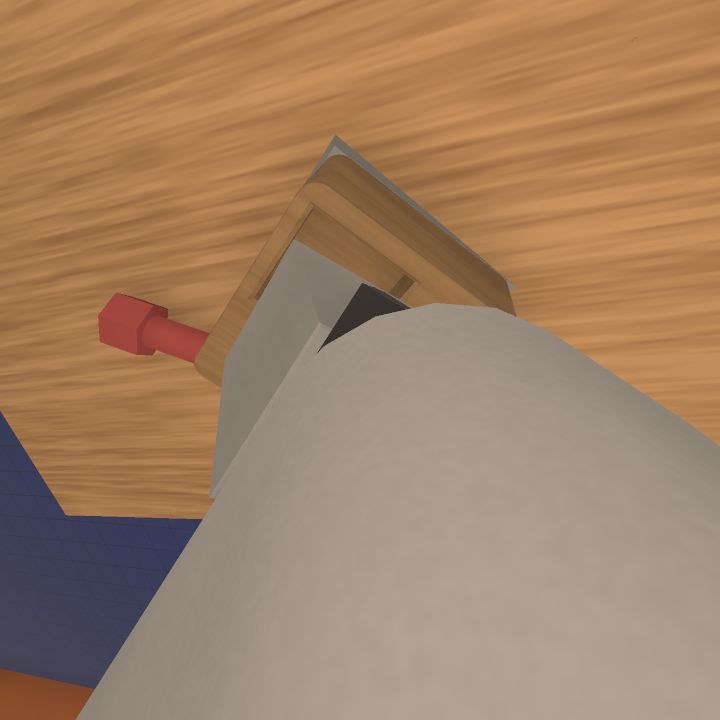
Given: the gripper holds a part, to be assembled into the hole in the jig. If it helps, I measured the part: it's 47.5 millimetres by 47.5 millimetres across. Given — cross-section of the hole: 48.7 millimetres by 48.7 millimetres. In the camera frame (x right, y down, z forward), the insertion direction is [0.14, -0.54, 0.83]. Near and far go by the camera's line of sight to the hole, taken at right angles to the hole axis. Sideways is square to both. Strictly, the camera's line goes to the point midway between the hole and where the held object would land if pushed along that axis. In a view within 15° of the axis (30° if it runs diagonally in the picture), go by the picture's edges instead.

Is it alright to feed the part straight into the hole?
No. Swing the part's rear end 15° to the left and 13° away from the viewer, pivoting on its leading end. Twist it 2° clockwise, as seen from its rear end. Shift the part 2 mm to the left and 3 mm away from the viewer. Then slide it straight in.
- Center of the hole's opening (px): [330, 292]
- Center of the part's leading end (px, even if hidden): [320, 332]
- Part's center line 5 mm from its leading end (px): [321, 338]
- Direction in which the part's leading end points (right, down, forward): [-0.19, -0.46, 0.87]
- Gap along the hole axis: 36 mm
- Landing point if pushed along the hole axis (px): [337, 287]
